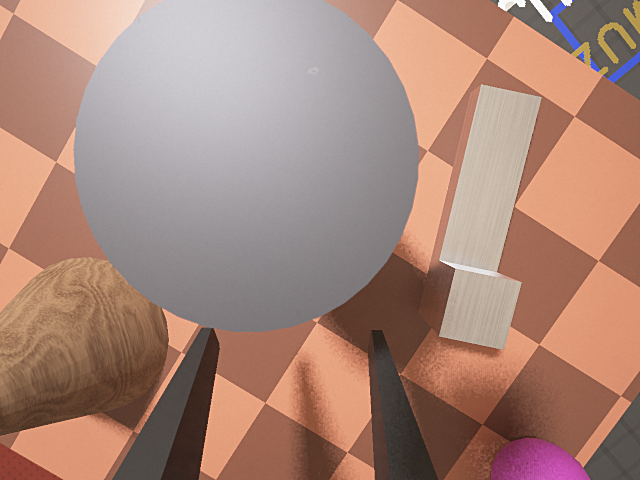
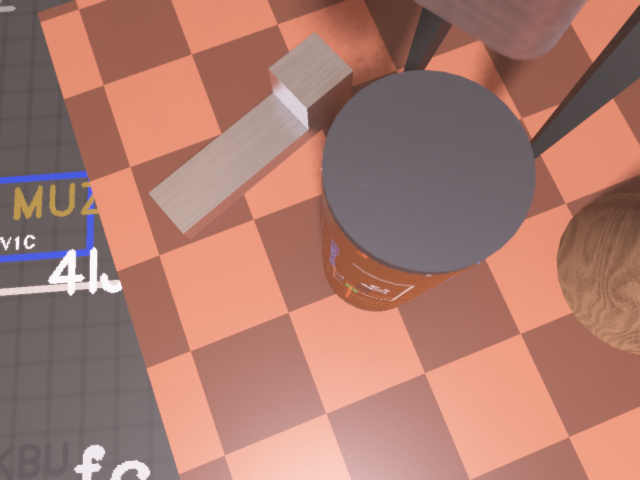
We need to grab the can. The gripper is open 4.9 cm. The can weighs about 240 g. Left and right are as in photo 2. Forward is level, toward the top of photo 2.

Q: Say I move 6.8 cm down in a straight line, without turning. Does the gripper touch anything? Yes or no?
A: Yes
